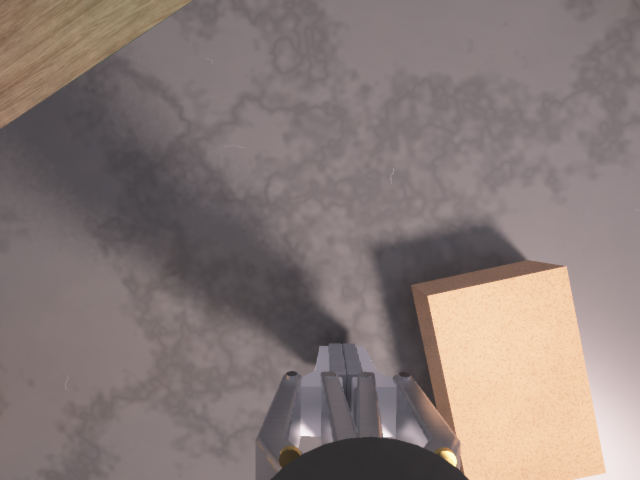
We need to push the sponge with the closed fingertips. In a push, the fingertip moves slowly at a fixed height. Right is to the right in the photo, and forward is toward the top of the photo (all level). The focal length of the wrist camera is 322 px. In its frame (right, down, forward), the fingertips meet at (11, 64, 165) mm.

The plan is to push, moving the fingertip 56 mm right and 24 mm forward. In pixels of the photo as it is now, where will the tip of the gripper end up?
(451, 318)

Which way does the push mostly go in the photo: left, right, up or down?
right

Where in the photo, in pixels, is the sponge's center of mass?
(500, 371)

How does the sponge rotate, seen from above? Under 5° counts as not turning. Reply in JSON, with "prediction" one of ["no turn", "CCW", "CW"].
{"prediction": "CW"}
